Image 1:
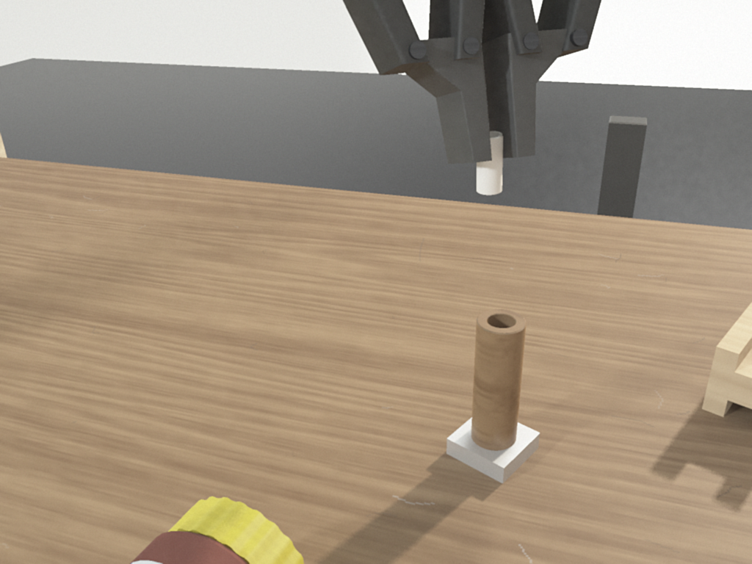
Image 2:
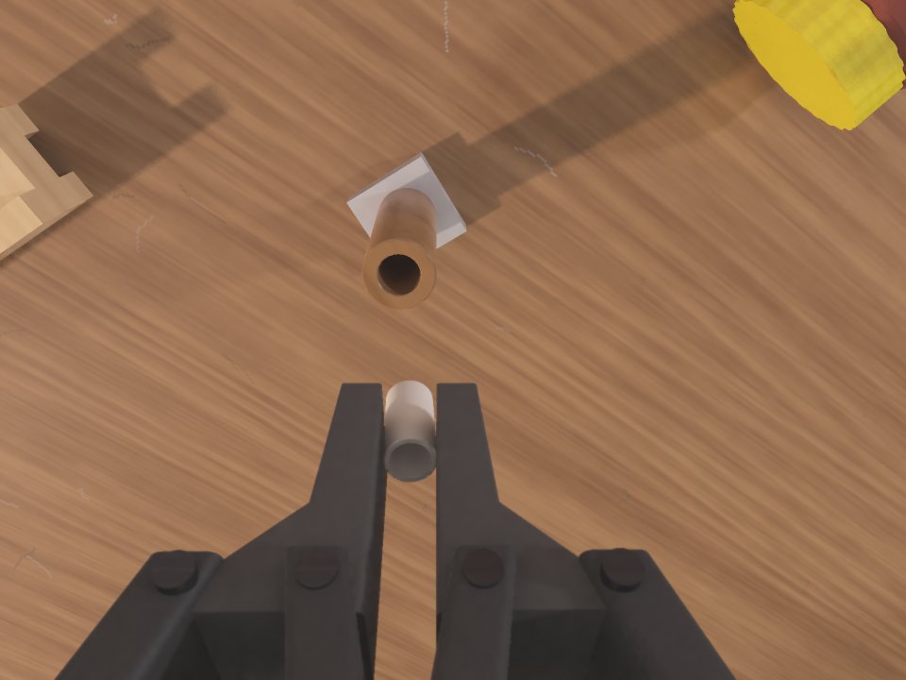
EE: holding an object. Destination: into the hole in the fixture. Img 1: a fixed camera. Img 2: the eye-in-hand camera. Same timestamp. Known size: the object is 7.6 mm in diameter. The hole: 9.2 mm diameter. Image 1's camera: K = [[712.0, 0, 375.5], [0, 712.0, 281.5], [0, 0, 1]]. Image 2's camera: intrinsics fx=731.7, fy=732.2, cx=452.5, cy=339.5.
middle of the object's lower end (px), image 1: [489, 190]
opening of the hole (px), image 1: [501, 320]
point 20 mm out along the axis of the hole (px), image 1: [505, 264]
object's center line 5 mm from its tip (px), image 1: [489, 174]
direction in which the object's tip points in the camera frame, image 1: [0.06, 0.88, 0.47]
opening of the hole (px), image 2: [399, 275]
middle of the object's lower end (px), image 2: [409, 401]
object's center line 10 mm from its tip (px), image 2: [410, 433]
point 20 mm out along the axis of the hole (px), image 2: [394, 311]
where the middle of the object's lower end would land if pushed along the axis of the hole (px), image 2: [416, 304]
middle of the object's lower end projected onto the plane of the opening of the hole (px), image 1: [482, 312]
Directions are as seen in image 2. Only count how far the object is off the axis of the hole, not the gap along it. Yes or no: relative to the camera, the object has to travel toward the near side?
Yes
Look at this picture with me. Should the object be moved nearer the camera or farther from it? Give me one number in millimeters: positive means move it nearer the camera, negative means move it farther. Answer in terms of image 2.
+6.1 mm
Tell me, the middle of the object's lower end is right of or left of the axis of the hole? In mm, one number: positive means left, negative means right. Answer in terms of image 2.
-4.2
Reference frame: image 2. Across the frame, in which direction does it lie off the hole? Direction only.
right
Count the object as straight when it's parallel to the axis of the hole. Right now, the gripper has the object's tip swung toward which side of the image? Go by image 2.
Left
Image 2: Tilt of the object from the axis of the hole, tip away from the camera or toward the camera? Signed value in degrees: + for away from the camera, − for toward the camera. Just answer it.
0
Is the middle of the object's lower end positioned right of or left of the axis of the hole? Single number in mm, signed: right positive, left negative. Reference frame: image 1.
-6.1
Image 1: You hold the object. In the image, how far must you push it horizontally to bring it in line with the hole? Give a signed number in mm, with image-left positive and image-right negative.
-6.1 mm
